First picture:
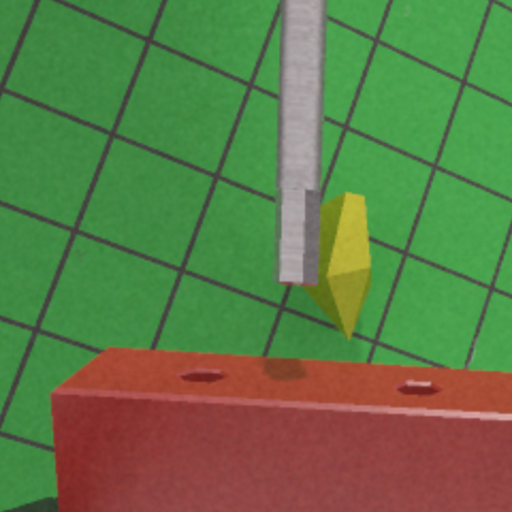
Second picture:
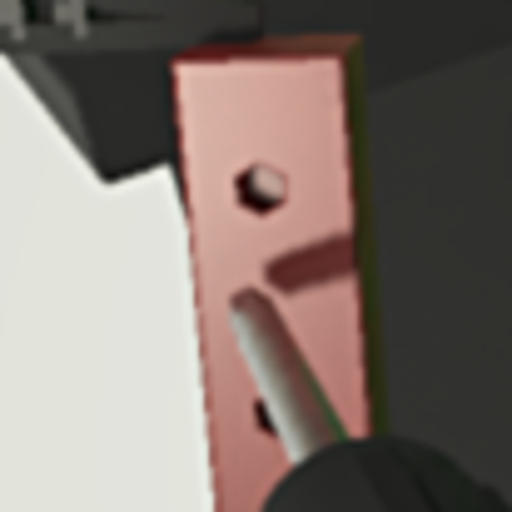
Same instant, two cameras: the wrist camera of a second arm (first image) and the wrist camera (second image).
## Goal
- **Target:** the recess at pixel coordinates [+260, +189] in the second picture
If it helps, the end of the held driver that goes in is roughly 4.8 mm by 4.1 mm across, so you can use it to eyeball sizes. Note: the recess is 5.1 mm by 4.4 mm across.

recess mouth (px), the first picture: [202, 375]
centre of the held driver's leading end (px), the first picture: [295, 285]
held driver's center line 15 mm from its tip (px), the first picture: [299, 142]
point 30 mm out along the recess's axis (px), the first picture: [196, 91]
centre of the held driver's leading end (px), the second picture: [249, 308]
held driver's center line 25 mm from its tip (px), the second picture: [275, 359]
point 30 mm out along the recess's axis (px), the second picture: [219, 241]
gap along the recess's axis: 11.0 mm
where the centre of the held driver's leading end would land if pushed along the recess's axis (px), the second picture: [262, 286]
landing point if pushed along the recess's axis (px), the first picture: [294, 382]
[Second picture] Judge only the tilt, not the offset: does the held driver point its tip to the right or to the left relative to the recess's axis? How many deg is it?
12° left
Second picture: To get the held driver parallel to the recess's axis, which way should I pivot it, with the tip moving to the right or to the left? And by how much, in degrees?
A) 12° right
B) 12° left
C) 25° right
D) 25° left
A
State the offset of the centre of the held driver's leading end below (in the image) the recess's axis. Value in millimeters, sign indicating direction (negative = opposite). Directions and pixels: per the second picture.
10.1
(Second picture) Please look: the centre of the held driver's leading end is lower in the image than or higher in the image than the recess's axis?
lower
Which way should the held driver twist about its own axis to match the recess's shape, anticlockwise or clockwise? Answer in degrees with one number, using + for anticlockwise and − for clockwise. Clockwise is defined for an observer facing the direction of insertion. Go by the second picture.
4
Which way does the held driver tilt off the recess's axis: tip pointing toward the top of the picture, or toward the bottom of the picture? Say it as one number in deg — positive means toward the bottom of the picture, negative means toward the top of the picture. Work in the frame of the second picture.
1
